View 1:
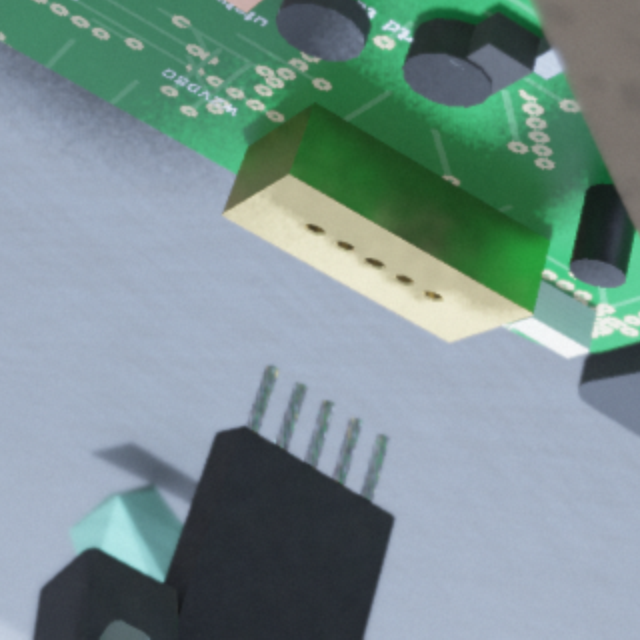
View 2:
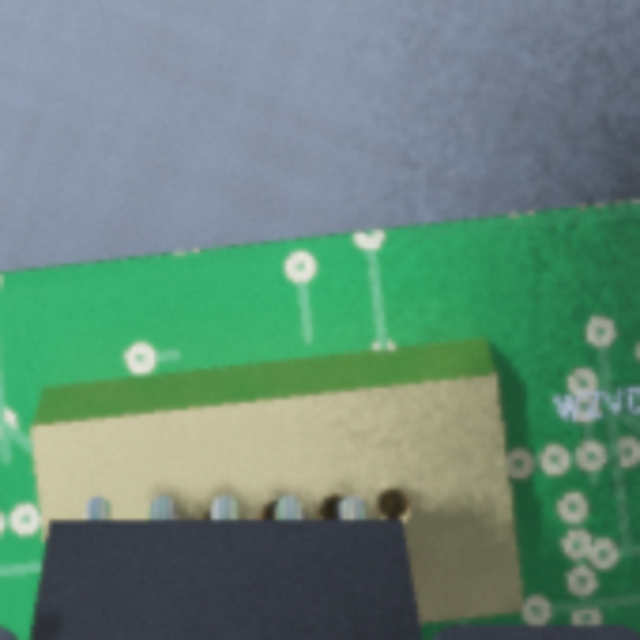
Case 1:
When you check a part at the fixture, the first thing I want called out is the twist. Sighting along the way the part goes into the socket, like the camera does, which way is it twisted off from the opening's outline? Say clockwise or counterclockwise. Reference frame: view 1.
clockwise
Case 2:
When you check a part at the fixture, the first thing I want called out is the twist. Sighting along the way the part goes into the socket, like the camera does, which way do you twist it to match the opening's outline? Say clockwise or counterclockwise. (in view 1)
counterclockwise
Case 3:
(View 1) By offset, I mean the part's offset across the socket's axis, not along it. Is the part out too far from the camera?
Yes
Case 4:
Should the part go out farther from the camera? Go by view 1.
No
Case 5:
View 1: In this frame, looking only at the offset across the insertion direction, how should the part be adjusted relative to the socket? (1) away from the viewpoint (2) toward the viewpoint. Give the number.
2
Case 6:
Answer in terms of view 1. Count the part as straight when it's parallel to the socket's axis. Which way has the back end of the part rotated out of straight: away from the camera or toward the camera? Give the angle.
Toward the camera, 3°
